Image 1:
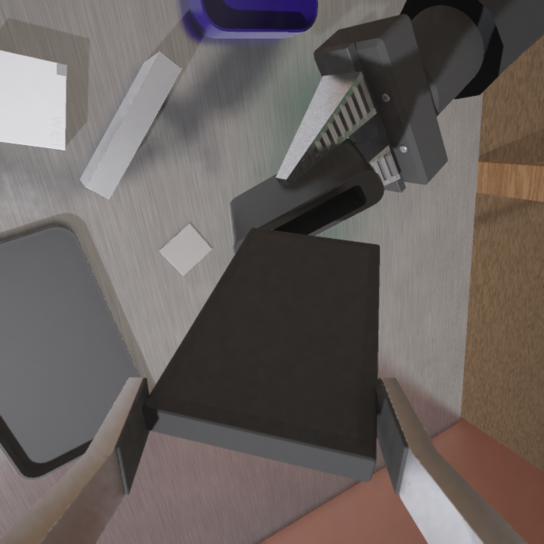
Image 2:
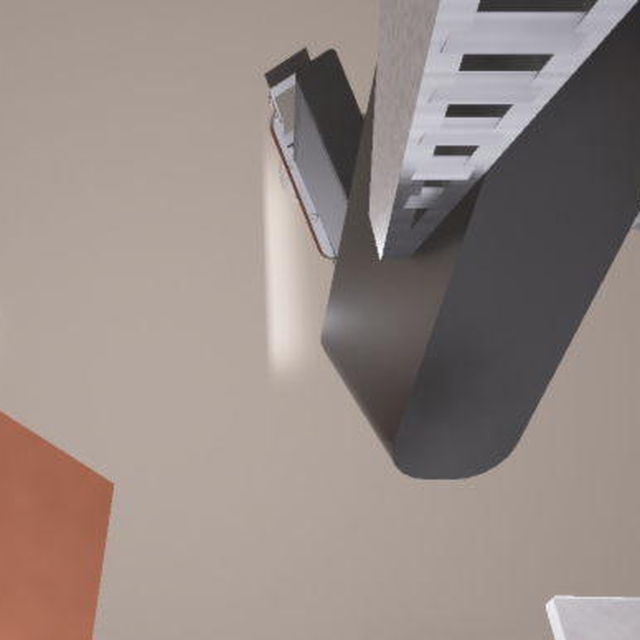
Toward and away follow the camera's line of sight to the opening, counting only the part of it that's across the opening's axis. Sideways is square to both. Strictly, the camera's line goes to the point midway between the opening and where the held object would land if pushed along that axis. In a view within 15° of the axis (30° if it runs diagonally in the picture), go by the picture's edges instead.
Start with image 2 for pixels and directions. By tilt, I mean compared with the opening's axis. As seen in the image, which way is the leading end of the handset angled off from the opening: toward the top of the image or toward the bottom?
top

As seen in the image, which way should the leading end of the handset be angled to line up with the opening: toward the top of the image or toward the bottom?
bottom

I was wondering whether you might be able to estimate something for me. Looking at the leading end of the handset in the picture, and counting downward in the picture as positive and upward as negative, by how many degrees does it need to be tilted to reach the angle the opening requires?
+9°

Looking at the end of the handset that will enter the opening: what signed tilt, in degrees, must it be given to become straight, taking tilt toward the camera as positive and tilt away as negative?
-20°
